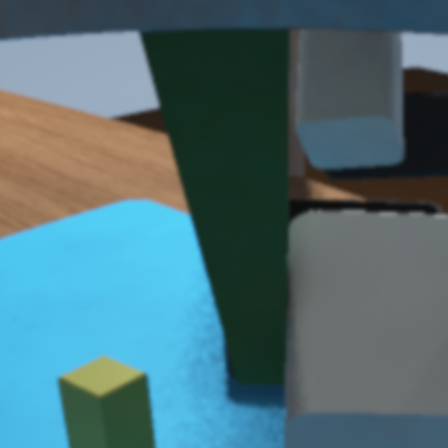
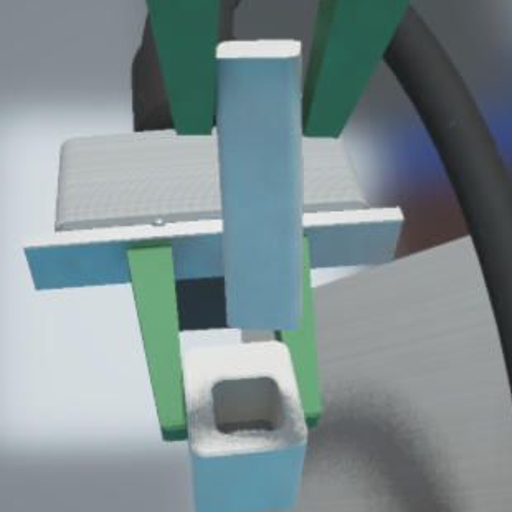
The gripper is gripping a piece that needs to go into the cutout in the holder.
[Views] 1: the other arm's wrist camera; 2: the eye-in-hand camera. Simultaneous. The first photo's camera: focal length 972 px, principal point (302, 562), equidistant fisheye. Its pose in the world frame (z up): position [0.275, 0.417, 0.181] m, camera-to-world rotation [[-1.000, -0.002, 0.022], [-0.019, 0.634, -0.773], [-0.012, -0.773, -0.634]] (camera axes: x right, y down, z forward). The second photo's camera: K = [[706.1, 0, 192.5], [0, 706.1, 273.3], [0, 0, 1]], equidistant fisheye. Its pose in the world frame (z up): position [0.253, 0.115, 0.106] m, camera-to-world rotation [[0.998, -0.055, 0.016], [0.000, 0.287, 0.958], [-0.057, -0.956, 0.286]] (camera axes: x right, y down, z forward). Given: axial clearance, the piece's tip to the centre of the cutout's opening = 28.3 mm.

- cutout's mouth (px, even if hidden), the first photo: (376, 296)
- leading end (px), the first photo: (350, 143)
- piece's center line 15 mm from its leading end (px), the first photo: (351, 69)
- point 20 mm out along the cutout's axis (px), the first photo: (373, 194)
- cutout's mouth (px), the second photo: (247, 403)
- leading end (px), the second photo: (265, 309)
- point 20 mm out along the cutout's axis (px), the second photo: (250, 347)
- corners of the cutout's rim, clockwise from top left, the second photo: (210, 379), (276, 373), (287, 427), (217, 434)
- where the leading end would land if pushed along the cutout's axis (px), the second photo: (260, 391)
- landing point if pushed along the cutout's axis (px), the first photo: (354, 283)
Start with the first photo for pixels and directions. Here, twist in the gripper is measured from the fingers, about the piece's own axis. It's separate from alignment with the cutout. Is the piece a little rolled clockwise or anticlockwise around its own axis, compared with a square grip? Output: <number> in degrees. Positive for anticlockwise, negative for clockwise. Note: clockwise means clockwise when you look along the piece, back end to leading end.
-10
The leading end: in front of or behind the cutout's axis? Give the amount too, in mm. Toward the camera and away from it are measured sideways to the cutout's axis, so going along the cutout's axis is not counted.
3.4 mm in front
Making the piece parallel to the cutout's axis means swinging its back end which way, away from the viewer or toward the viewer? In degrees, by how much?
13° away
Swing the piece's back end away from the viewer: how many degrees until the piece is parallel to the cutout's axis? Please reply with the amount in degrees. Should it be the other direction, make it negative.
13
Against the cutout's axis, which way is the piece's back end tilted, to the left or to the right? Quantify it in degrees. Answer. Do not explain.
2° right
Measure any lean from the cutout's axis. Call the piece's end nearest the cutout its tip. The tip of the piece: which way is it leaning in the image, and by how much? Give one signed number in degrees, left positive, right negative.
2°
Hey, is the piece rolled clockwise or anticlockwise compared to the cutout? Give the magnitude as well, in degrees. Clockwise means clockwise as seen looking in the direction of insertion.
14° clockwise
